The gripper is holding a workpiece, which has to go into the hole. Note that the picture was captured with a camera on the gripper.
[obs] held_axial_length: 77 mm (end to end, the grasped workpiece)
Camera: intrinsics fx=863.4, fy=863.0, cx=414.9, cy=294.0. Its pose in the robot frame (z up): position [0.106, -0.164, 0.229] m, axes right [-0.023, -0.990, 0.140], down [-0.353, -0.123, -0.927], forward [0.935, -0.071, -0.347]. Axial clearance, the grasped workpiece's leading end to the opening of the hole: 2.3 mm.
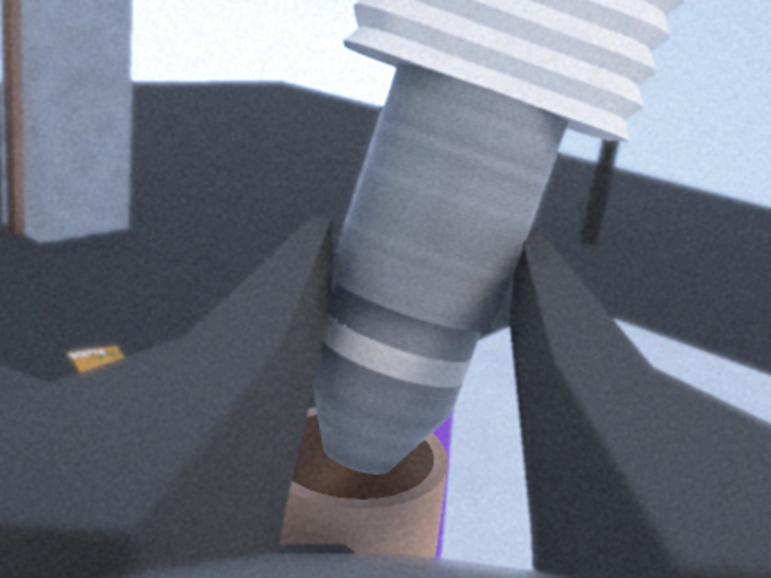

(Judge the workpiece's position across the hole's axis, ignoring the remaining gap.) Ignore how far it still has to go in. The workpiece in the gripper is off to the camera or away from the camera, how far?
To the camera, 5.1 mm.

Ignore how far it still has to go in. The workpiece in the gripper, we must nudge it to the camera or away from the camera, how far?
Away from the camera, 5.1 mm.

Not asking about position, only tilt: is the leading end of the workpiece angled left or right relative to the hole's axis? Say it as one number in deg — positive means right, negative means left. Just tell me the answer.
-13

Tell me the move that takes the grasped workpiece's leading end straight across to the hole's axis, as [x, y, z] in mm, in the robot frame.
[5.1, 0.6, 0.0]

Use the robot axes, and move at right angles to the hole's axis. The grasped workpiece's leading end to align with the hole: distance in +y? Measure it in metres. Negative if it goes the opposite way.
0.0006

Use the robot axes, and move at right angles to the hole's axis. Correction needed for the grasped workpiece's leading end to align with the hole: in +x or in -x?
+x

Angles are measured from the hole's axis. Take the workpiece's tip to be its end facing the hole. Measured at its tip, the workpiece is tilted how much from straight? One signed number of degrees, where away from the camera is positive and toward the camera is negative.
-10°

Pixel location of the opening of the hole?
[353, 451]

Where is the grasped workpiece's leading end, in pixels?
[357, 456]

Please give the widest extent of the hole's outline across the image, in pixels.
162 px

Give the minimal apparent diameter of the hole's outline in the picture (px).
86 px

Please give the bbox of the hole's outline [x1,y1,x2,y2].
[271, 411, 433, 499]

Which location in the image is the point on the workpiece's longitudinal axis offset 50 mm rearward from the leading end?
[469, 132]

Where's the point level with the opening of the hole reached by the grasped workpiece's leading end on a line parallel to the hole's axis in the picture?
[356, 469]

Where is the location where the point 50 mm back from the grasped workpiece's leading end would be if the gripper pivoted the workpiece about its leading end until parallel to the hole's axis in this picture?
[389, 120]

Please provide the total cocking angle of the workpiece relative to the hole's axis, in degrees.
16°
